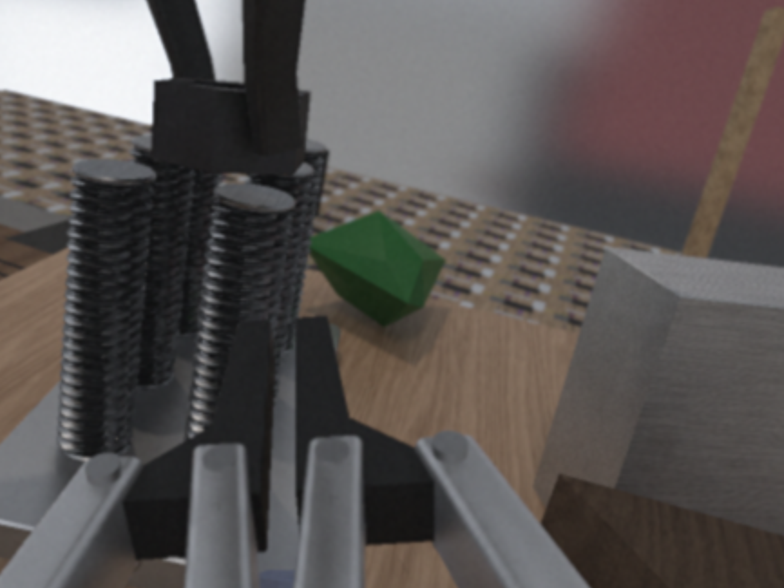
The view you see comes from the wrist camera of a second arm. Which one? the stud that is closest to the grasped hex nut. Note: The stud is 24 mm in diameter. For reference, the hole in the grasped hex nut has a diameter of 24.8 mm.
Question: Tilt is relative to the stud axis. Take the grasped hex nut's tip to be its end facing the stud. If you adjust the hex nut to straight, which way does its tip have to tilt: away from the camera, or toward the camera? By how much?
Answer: Away from the camera, 3 degrees
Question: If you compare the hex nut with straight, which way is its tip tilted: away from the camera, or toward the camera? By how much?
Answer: Toward the camera, 3 degrees
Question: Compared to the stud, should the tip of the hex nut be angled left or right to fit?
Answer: Left.
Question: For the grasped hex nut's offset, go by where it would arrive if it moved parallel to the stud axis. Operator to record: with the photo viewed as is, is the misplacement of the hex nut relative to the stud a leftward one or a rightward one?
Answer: Leftward
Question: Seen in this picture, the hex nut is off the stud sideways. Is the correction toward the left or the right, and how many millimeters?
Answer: Toward the right, 7.9 mm
